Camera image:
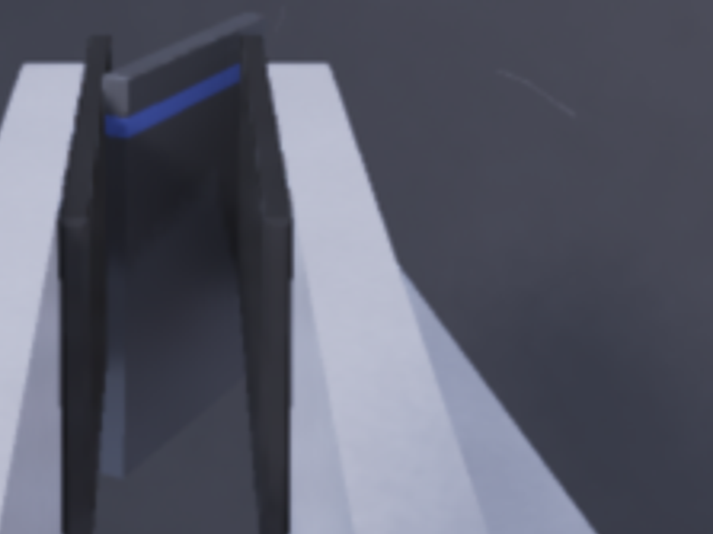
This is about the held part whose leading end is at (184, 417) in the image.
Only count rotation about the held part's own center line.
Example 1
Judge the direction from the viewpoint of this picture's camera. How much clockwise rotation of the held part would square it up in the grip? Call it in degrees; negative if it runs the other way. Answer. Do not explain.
-28

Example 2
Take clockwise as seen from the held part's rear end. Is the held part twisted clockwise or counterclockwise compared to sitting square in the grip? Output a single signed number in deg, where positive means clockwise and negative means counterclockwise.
28

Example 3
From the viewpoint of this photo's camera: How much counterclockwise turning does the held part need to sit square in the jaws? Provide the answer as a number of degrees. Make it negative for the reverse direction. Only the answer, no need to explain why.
28
